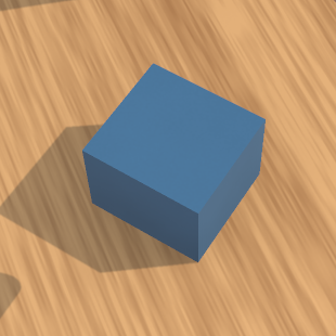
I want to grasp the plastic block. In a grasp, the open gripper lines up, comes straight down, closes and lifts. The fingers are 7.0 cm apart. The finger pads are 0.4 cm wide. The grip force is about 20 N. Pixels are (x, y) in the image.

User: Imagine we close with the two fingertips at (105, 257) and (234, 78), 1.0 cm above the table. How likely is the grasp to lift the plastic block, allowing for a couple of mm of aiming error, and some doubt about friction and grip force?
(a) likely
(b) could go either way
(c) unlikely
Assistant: a
